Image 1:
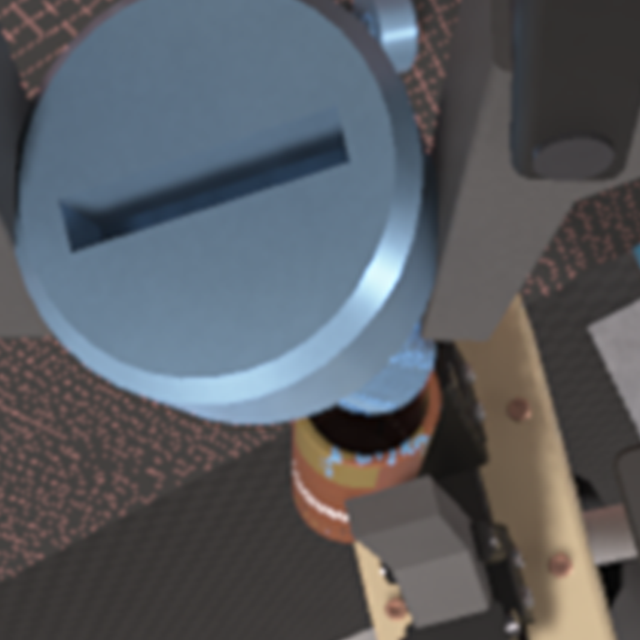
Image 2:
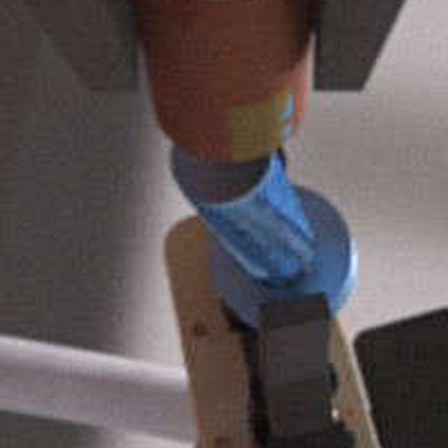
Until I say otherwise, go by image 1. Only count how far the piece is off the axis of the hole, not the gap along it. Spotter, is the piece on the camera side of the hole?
No

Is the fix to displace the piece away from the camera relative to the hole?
No

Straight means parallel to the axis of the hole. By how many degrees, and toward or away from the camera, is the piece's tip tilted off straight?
15 degrees, away from the camera.

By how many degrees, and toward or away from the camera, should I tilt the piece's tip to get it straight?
15 degrees, toward the camera.

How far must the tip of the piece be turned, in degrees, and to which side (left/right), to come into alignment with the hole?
11 degrees, left

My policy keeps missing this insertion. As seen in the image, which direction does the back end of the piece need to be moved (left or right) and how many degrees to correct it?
Right, 11 degrees
